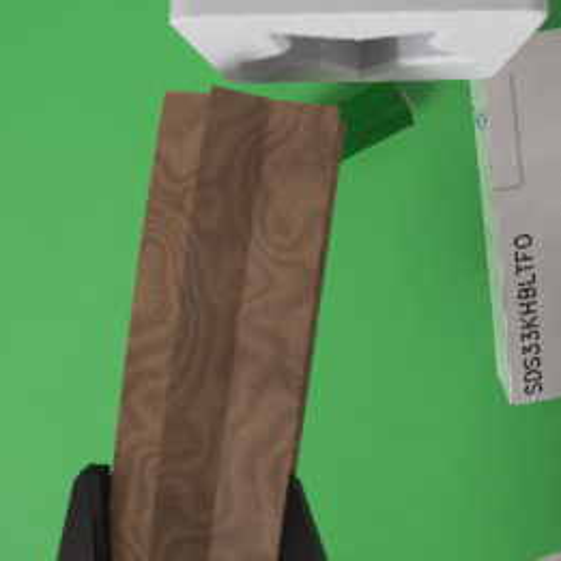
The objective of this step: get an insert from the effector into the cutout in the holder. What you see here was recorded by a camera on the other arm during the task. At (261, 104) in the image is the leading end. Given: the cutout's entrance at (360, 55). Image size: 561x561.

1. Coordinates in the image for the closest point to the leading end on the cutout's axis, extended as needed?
(360, 93)
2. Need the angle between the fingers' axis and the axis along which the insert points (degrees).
9
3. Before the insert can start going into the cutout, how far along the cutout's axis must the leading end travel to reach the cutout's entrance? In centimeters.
0.55 cm
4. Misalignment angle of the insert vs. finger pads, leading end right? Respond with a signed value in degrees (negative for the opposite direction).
9
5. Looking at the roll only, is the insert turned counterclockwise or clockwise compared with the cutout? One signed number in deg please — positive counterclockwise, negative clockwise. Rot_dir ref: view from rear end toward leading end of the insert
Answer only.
-17
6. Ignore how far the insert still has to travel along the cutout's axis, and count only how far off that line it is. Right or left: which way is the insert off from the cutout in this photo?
It's off to the left.
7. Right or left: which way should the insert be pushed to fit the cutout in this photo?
It should be pushed to the right.
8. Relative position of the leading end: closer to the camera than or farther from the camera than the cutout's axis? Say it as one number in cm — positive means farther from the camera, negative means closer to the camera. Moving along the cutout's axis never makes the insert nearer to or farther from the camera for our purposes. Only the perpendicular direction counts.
1.00
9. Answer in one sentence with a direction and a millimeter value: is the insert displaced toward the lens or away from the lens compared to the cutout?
It is displaced 10.0 mm away from the lens.
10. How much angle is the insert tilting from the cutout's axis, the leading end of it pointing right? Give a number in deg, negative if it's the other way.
9
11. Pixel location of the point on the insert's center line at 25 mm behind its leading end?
(237, 265)
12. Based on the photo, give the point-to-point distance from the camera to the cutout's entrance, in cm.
11.9 cm
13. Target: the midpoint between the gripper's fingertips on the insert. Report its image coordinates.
(186, 474)
